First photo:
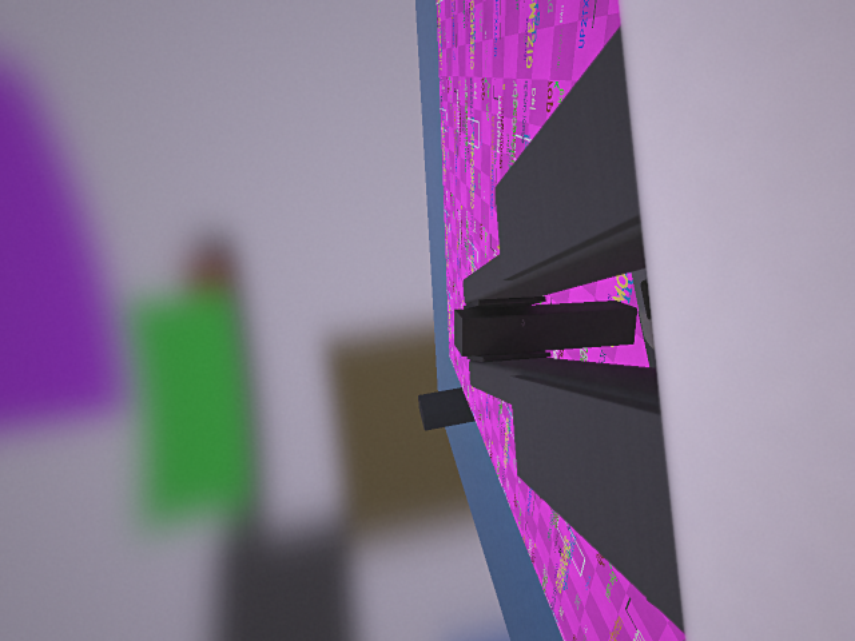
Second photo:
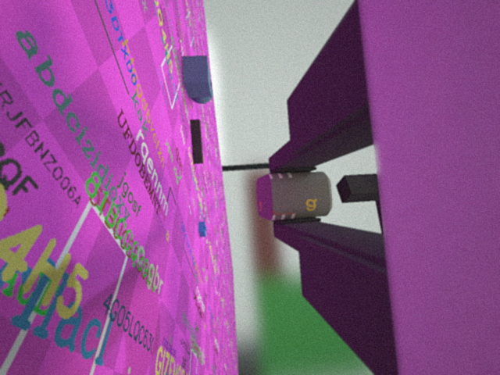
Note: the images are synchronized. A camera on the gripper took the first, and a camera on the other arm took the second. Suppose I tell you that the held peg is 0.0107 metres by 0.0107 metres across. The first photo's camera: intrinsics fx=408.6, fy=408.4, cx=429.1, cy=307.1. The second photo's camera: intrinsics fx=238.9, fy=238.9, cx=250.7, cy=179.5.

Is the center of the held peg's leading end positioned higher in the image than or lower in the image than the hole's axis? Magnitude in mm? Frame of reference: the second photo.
higher, 2.3 mm
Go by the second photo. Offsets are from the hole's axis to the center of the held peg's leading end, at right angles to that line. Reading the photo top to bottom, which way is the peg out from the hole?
Toward the top
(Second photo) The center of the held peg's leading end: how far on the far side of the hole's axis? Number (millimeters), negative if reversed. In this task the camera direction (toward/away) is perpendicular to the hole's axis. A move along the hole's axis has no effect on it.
-6.5
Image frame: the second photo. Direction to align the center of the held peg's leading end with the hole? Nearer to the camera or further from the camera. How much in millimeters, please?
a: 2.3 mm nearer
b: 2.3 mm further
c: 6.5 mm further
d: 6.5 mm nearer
c
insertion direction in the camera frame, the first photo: [0.99, -0.05, 0.14]
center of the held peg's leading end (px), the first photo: (624, 321)
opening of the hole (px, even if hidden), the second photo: (318, 195)
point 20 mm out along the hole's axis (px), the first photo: (592, 299)
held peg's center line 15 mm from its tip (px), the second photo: (370, 187)
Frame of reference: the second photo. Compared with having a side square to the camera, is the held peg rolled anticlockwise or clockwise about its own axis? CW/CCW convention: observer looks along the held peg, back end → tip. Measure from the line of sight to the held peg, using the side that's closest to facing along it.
clockwise
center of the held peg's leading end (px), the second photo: (343, 189)
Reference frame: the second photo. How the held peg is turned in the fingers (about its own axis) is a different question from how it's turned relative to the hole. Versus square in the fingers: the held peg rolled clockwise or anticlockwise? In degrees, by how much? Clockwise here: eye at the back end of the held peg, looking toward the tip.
clockwise, 18°
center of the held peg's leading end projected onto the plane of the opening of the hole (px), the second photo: (324, 190)
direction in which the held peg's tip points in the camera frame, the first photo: [0.99, -0.05, 0.14]
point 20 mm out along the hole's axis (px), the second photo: (354, 193)
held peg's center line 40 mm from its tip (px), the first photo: (490, 330)
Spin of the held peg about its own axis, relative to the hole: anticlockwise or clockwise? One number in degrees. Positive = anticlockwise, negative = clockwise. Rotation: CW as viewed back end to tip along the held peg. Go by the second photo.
-26
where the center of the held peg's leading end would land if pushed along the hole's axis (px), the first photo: (656, 319)
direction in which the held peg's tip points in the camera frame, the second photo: [-0.99, 0.05, -0.16]
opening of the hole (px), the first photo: (656, 296)
